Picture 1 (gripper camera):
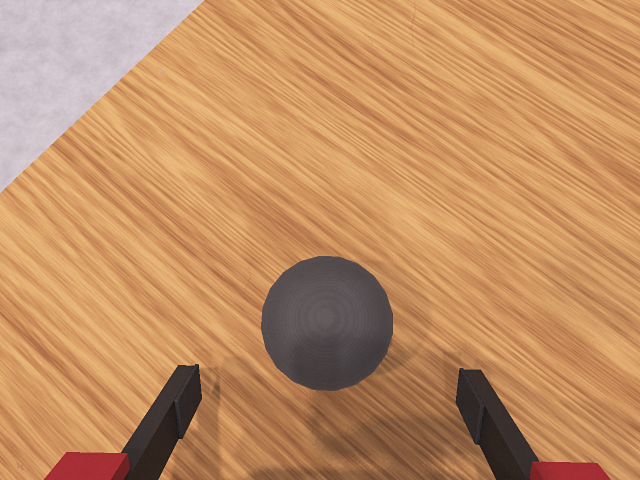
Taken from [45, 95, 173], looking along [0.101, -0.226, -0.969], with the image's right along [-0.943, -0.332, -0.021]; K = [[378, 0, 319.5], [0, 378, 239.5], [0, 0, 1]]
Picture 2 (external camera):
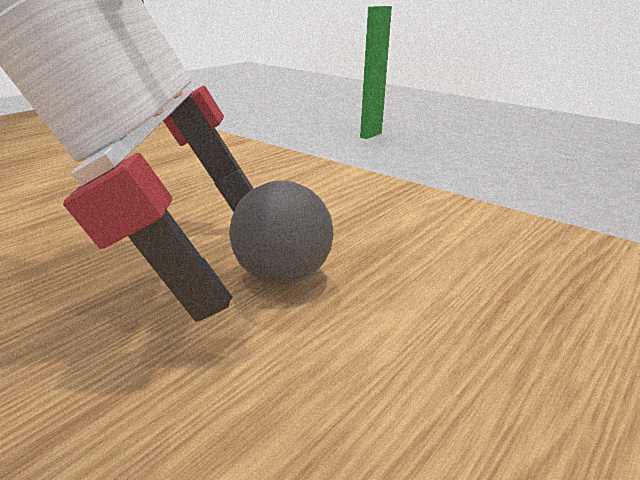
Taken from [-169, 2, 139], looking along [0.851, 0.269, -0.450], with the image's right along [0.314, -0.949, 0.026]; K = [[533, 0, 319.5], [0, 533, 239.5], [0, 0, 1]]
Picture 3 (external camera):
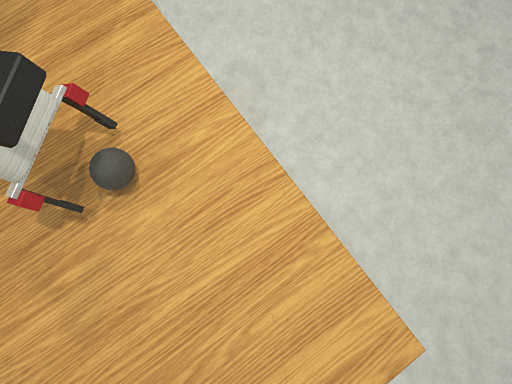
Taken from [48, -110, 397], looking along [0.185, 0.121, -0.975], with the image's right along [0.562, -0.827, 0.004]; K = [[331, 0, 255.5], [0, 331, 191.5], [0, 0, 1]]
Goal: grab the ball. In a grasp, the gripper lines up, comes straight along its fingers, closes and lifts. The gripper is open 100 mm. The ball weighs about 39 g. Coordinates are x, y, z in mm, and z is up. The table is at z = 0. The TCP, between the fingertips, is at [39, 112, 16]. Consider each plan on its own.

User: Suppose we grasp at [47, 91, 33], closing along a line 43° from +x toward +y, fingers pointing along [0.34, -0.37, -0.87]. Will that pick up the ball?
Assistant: Yes.

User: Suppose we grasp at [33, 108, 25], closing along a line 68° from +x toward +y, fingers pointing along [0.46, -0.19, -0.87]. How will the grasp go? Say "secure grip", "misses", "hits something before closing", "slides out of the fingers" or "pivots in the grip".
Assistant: slides out of the fingers

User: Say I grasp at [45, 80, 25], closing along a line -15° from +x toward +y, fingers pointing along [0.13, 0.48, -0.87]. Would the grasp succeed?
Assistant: Yes
